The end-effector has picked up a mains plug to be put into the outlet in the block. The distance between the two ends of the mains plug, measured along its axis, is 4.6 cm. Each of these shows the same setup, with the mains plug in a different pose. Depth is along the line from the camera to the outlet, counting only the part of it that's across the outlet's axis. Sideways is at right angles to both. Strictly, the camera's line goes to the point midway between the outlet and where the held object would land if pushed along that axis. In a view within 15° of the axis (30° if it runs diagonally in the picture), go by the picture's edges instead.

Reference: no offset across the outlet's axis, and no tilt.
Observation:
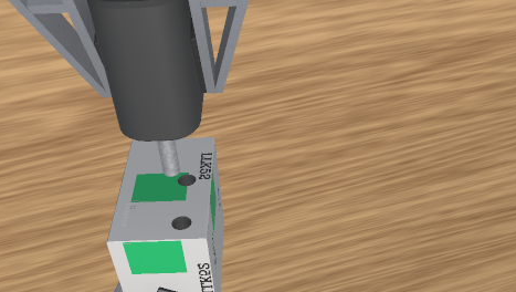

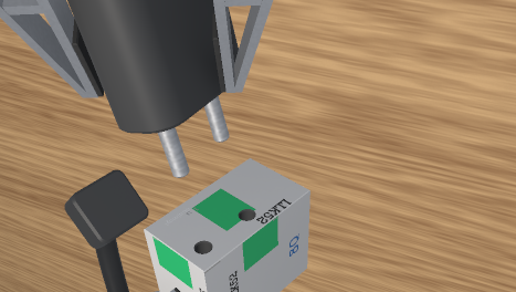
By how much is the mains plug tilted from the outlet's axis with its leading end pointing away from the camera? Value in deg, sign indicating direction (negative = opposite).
-12
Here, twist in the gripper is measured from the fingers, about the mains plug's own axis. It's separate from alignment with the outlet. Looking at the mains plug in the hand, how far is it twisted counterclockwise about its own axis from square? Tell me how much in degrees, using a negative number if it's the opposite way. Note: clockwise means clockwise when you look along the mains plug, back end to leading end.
-31
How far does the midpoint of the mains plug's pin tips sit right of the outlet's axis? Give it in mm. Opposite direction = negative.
-3.8
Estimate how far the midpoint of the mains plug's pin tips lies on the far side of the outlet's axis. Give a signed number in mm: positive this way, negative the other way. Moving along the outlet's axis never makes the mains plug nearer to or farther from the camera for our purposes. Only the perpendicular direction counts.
-3.1
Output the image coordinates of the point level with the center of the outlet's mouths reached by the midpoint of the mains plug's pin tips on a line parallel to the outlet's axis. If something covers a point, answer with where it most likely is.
(214, 239)
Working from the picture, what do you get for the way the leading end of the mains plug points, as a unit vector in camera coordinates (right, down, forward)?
[0.23, 0.78, 0.59]

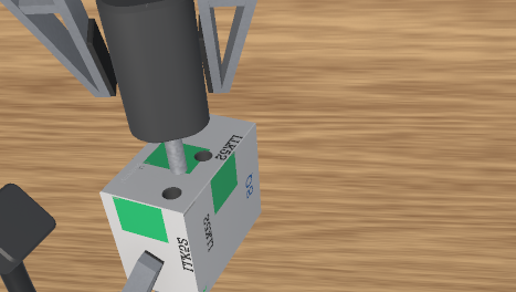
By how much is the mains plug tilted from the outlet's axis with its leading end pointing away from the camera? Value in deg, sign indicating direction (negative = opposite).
3
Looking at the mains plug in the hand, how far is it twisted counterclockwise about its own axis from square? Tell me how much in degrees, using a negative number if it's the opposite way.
16
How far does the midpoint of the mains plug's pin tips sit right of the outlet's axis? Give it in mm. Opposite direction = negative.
-3.2
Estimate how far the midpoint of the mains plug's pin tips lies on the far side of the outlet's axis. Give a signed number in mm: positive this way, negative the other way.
-4.8
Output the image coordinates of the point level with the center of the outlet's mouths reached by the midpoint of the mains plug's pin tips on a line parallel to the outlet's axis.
(179, 185)
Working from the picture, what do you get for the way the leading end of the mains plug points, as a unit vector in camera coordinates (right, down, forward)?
[0.04, 0.65, 0.76]

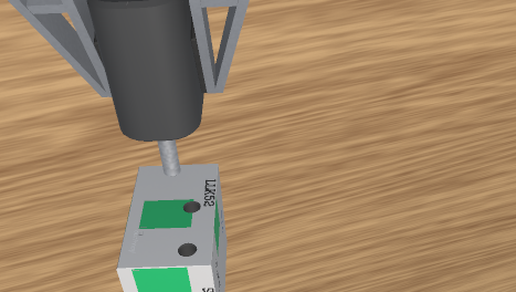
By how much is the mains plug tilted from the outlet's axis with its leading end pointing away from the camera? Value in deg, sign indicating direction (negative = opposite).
0
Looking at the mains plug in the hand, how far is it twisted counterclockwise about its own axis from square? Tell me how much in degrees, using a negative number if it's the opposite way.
0
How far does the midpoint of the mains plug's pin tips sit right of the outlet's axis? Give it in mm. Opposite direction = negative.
0.0
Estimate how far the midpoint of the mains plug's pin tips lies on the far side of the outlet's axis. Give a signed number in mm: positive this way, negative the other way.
-0.1
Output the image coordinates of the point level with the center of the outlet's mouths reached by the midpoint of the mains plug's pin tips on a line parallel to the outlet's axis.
(189, 227)
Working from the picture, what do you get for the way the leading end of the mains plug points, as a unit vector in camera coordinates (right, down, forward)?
[0.04, 0.67, 0.74]

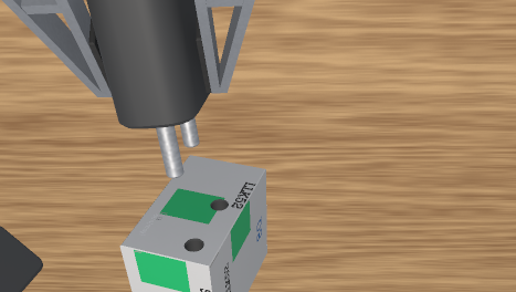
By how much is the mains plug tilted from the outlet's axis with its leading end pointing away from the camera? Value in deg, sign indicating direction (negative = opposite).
-11
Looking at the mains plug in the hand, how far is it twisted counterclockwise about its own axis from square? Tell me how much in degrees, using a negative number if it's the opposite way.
-7
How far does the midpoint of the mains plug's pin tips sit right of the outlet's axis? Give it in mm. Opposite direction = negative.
-4.1
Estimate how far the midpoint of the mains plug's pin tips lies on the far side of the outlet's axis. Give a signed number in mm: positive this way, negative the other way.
-0.7
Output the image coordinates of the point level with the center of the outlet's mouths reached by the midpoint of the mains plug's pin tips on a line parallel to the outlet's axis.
(193, 227)
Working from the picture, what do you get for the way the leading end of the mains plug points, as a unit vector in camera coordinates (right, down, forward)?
[0.11, 0.82, 0.56]

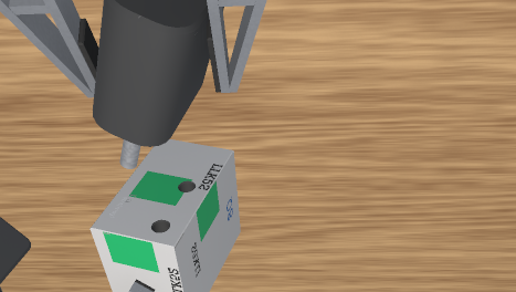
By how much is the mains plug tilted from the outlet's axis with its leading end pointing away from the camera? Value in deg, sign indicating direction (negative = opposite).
11
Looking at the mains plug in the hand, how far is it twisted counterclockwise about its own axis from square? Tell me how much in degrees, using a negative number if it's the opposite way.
-16
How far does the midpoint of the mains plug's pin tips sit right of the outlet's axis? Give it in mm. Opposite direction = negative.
-5.2
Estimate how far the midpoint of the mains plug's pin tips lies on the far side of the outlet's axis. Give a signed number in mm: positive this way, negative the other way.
-1.3
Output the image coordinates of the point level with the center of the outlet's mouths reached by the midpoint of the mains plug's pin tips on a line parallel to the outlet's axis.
(158, 211)
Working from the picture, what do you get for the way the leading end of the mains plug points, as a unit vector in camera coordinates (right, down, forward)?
[-0.31, 0.56, 0.77]

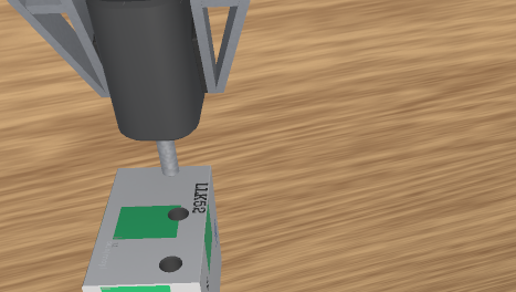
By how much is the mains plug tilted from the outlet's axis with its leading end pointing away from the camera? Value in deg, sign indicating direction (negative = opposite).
3
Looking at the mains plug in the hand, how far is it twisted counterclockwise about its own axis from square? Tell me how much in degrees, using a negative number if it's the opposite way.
-3
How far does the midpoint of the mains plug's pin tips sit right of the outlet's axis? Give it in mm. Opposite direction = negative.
4.2
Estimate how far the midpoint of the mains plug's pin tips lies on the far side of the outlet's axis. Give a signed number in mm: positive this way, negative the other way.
23.3
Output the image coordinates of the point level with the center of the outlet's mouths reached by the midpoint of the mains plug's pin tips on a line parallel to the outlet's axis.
(181, 182)
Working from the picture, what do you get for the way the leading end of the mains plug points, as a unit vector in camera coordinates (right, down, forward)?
[0.03, 0.67, 0.74]

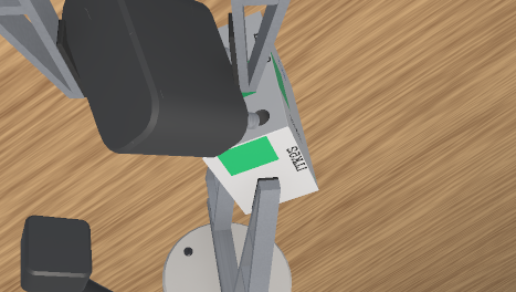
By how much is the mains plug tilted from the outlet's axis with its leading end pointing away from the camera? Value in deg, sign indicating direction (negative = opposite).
18
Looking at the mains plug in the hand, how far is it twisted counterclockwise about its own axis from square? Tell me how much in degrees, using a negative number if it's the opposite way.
22
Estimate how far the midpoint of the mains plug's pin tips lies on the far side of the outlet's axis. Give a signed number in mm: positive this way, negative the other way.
-10.8
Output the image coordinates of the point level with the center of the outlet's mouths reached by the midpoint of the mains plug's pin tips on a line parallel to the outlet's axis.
(260, 122)
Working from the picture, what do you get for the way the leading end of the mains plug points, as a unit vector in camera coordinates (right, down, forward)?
[0.57, -0.13, 0.81]
